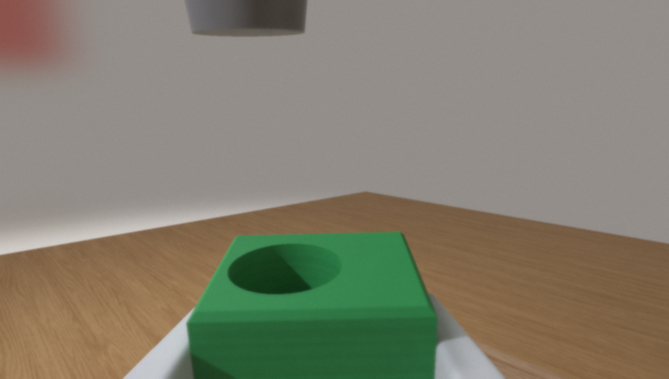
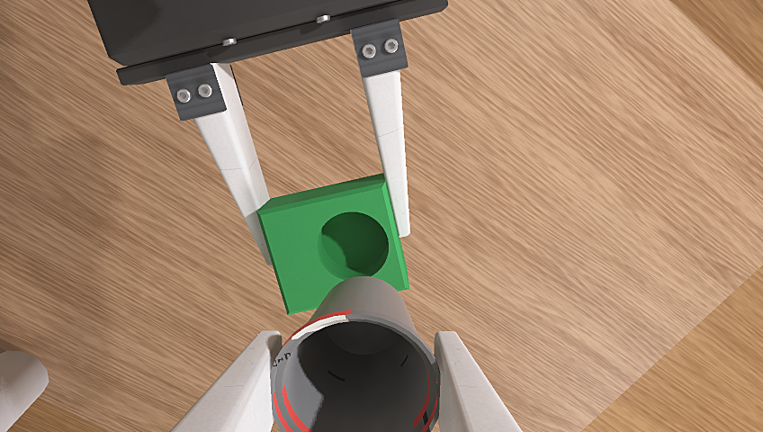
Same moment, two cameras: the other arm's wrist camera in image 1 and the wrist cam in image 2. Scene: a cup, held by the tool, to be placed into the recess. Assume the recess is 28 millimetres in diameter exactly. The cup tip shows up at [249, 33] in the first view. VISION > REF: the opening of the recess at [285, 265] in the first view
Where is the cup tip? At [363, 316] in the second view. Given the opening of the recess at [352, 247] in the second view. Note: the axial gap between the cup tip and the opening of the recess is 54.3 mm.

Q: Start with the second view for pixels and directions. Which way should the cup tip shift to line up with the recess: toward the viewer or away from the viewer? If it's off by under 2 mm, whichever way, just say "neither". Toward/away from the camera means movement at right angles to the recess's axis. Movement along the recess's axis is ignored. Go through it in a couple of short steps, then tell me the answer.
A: The second view: tip at [363, 316], recess at [352, 247]
The first view: tip at [249, 33], recess at [285, 265]
Let g be the gap along the axis, d the offset away from the second view's camera, and s the offset to the right in the second view
s ≈ 7.0 mm
In the second view it looks 18.6 mm out along the axis: 0.3 g + 0.95 d - 0.06 s = 18.6
In the first view it looks 51.5 mm out along the axis: 0.9 g + 0.38 d + 0.21 s = 51.5
Solving: g = 54.4 mm, d = 2.8 mm
=> toward
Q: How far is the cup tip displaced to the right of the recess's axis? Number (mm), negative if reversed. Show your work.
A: Tip at [363, 316], recess at [352, 247]
Gap along the axis ≈ 54.3 mm
Pushed straight in, it lands at [369, 256]
Its miss has a component of 18.2 px to the right
Scale that way ≈ 2.59 px/mm
Offset = 18.2 / 2.59 = 7.0 mm
=> 7.0
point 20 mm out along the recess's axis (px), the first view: [280, 187]
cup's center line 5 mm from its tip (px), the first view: [247, 8]
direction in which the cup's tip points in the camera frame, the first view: [0.02, 0.96, 0.29]
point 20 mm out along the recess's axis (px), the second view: [349, 264]
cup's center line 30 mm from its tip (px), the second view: [357, 375]
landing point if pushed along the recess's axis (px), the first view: [266, 257]
